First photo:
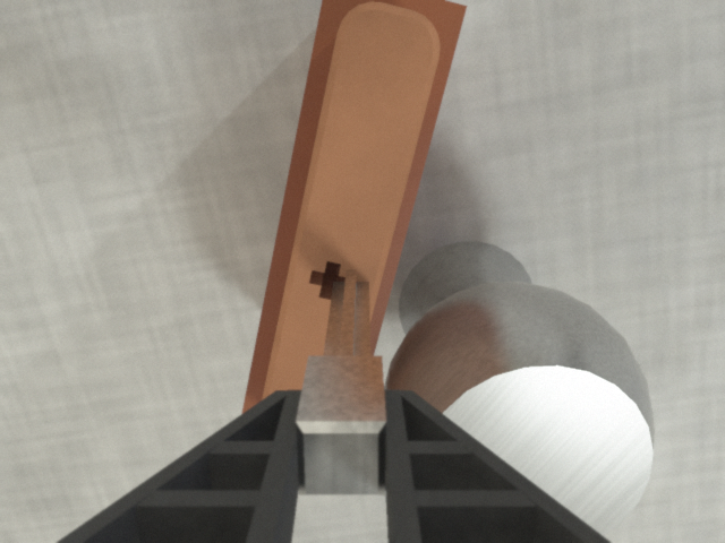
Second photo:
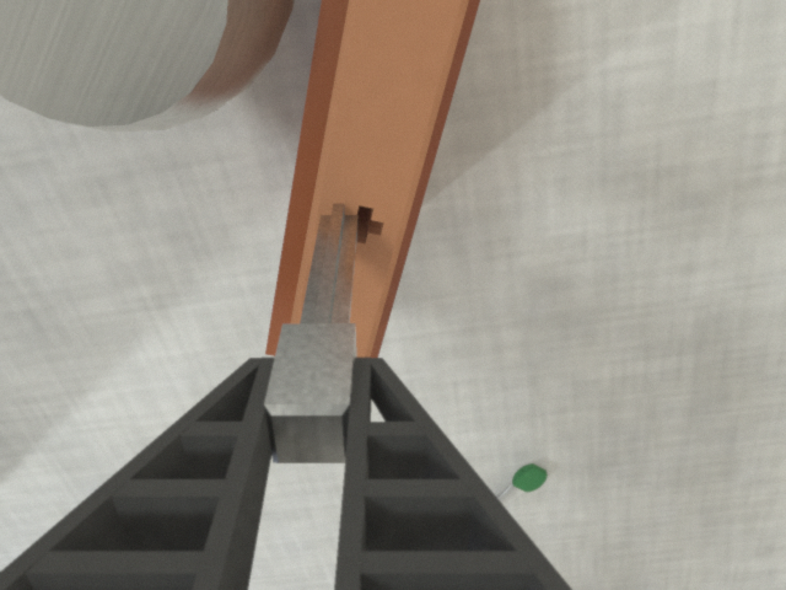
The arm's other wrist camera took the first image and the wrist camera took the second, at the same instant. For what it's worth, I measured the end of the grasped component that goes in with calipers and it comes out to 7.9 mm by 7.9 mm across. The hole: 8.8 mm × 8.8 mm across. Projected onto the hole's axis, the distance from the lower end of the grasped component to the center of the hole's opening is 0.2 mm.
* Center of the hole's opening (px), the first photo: (329, 280)
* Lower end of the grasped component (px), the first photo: (351, 286)
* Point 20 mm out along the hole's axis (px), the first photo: (324, 316)
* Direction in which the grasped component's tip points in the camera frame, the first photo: [0.00, -0.33, 0.94]
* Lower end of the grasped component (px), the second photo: (339, 220)
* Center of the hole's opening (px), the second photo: (362, 225)
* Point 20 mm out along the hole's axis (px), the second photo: (358, 275)
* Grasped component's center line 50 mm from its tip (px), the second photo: (317, 376)
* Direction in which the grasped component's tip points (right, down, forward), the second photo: [0.00, -0.56, 0.83]
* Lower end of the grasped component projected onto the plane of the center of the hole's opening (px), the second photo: (339, 219)
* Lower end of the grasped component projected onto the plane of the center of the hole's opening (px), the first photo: (351, 286)
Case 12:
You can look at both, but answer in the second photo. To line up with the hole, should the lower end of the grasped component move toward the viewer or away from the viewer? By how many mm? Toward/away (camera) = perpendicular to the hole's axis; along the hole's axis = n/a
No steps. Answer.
Away, 0.6 mm
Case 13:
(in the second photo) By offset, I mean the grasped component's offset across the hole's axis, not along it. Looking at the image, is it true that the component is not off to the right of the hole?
Yes
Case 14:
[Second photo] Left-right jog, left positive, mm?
-4.9 mm
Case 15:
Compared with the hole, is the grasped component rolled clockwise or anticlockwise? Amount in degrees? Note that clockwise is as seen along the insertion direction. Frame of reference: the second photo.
Anticlockwise, 13 degrees
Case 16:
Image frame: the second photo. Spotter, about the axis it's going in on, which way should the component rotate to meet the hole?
Clockwise
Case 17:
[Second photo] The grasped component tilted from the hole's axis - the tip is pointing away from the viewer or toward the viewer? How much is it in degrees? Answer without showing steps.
0 degrees
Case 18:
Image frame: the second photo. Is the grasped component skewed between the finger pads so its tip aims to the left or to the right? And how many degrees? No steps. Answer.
0 degrees
